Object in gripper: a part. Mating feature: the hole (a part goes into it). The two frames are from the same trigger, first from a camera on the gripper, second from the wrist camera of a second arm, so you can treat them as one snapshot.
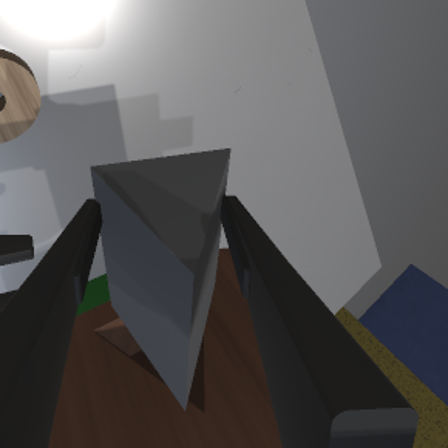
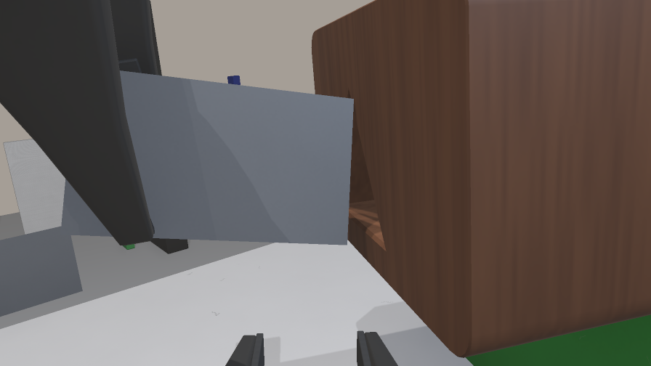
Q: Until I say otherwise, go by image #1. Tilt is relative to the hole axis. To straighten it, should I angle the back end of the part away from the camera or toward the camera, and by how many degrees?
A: Away from the camera, 11 degrees

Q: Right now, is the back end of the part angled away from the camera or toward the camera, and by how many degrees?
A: Toward the camera, 11 degrees

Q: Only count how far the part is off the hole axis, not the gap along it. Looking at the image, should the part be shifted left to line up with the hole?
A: Yes

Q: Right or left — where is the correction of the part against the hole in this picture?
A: Left

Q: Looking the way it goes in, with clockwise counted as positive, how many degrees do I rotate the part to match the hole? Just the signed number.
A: -15

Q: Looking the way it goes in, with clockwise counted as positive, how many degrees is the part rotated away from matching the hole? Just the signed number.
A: +15

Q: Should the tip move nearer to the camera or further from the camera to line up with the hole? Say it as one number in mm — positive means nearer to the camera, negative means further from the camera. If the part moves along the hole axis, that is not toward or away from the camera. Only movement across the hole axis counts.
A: -2.2

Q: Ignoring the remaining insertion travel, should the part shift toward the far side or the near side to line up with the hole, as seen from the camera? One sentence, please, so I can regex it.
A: It should shift toward the far side.

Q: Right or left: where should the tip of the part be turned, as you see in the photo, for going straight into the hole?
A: right
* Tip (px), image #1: (170, 327)
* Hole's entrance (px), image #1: (165, 332)
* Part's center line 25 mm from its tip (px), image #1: (170, 291)
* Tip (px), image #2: (338, 174)
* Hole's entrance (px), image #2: (354, 181)
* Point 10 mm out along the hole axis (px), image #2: (324, 185)
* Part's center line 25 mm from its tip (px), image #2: (260, 168)
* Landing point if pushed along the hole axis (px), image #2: (353, 172)
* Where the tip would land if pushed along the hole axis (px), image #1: (171, 336)
